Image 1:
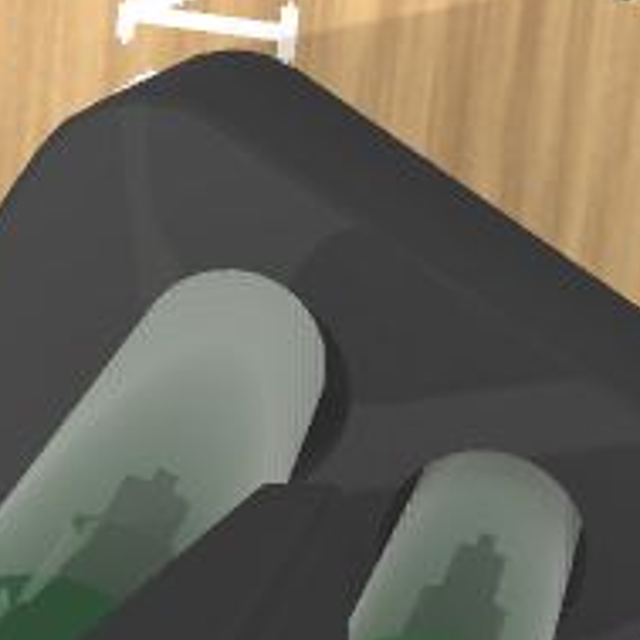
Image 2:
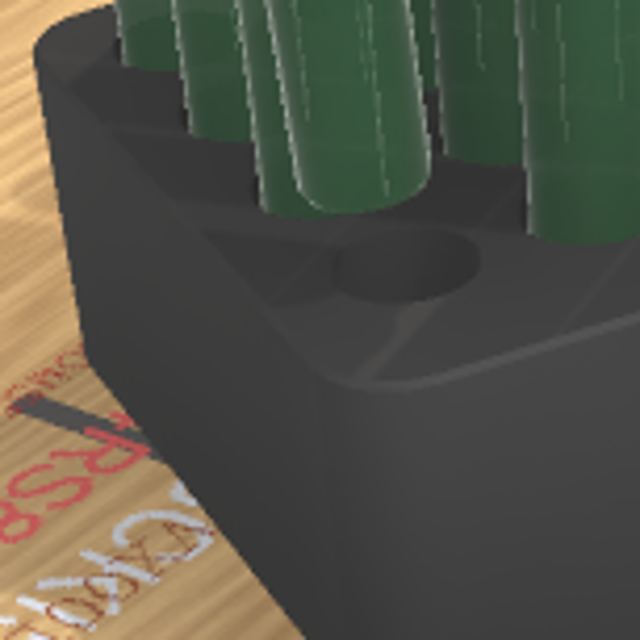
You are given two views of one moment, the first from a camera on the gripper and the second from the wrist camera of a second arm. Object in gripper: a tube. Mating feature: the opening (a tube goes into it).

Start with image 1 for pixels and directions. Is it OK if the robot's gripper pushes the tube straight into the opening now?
No. Tilt the tube's back end 3.7° left, pivoting on its leading end. Move the tube 0.8 mm left and 3.7 mm down in the image. Then guide it straight in.

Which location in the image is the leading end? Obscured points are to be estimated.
(231, 360)

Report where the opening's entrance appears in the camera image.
(244, 391)

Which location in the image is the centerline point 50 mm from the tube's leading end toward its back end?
(120, 561)

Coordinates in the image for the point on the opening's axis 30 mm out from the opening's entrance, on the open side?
(156, 495)

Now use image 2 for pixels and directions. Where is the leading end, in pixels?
(366, 185)

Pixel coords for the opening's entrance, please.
(405, 265)

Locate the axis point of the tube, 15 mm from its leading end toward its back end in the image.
(339, 14)

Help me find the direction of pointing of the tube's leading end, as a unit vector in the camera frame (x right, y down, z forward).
[0.15, 0.74, 0.65]

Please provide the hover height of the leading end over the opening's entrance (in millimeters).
9.2 mm

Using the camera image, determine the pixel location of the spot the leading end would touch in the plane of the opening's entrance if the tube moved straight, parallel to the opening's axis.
(375, 282)

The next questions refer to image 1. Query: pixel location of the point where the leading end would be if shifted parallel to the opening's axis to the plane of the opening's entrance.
(255, 335)

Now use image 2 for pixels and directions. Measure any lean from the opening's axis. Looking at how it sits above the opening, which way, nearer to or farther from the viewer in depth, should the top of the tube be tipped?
Toward the viewer

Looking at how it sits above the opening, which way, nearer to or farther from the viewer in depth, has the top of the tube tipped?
Away from the viewer

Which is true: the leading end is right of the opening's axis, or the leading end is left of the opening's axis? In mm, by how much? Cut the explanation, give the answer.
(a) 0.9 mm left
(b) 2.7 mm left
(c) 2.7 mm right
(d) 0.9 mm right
b
